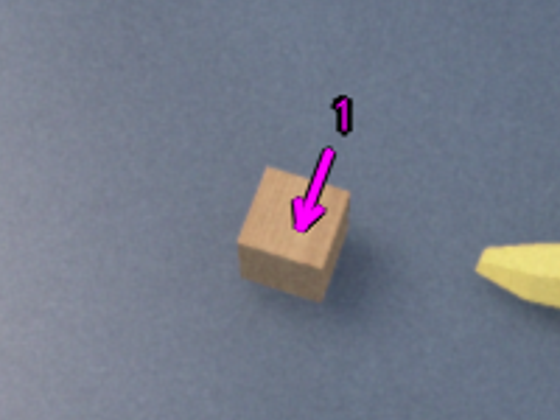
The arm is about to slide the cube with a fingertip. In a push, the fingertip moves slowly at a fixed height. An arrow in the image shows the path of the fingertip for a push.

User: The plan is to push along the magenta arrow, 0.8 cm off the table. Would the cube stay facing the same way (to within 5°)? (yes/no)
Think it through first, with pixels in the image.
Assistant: The push goes from [329, 152] to [301, 226].
In the image, it goes mostly down.
The center of mass is at [294, 235]. Projected to the push's height, it's at [294, 243].
The push's line passes through the center of mass.
Pushing down, through the center of mass, slides it with almost no turn.
Answer: yes
